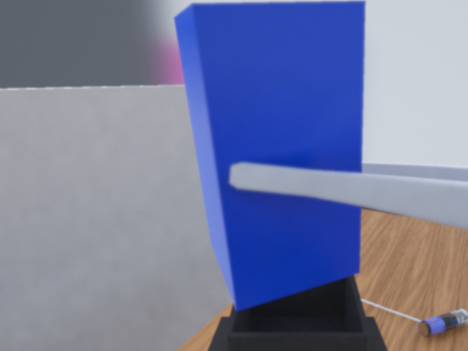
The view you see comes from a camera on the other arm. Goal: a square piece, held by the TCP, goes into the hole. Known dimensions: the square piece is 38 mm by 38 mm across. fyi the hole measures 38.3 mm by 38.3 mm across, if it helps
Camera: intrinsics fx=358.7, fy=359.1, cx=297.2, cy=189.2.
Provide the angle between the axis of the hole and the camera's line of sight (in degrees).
56

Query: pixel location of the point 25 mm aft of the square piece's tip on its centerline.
[273, 187]

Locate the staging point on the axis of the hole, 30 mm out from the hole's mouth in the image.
[297, 211]

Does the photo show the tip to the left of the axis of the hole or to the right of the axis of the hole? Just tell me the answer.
Left

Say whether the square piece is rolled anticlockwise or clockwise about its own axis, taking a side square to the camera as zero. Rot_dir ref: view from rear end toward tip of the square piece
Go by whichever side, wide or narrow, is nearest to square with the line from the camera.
Anticlockwise

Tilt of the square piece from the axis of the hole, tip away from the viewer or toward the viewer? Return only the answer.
Away

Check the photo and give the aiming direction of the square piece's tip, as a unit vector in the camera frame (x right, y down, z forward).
[0.05, 0.92, 0.39]

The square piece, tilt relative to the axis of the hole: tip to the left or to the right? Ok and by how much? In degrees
3° right

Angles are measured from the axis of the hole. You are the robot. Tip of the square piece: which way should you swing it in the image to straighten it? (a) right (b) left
b

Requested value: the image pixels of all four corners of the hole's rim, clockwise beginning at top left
[248, 265], [346, 265], [363, 332], [231, 332]

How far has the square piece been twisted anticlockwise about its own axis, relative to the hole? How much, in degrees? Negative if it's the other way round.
23

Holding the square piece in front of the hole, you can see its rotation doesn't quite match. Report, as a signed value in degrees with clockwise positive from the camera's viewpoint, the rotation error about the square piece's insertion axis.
-23 degrees

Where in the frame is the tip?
[279, 257]

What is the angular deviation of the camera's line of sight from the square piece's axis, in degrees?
57

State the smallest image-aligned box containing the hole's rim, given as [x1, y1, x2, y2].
[231, 265, 363, 332]

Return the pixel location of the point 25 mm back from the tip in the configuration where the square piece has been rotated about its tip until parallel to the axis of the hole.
[278, 184]

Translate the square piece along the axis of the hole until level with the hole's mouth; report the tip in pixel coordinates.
[279, 293]

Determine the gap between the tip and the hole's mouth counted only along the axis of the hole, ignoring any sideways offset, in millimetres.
13.6

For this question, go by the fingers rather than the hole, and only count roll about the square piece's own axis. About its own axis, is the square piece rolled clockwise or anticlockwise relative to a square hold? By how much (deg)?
21° anticlockwise
